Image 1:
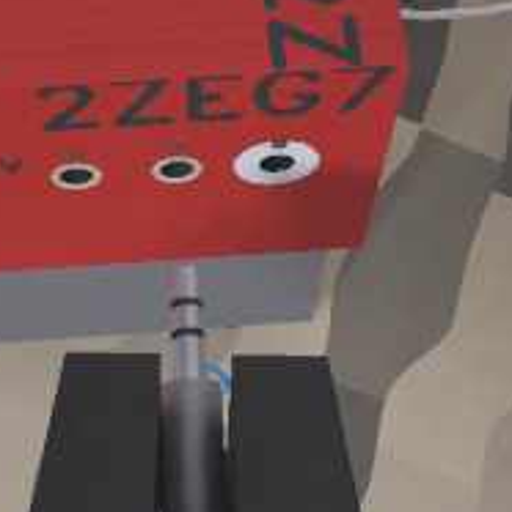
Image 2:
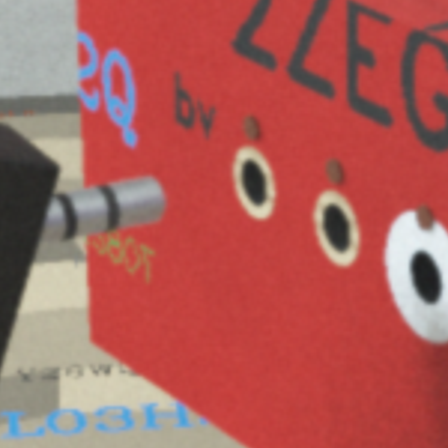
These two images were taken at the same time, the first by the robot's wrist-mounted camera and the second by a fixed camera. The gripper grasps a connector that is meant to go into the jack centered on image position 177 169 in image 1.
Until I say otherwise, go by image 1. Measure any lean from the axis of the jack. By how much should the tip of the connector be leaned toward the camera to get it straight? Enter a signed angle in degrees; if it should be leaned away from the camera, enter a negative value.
2°
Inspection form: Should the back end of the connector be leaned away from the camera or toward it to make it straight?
The back end should be leaned 2° away from the camera.
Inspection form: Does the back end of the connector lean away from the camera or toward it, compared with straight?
The back end leans 2° toward the camera.
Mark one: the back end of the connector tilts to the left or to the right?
left
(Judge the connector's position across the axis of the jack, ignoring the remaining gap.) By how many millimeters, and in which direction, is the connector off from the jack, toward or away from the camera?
6.2 mm toward the camera
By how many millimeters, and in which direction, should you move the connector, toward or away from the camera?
6.2 mm away from the camera
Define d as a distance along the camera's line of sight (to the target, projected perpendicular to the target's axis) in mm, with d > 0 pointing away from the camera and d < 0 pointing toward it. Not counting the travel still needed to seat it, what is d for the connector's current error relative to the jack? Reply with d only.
-6.2
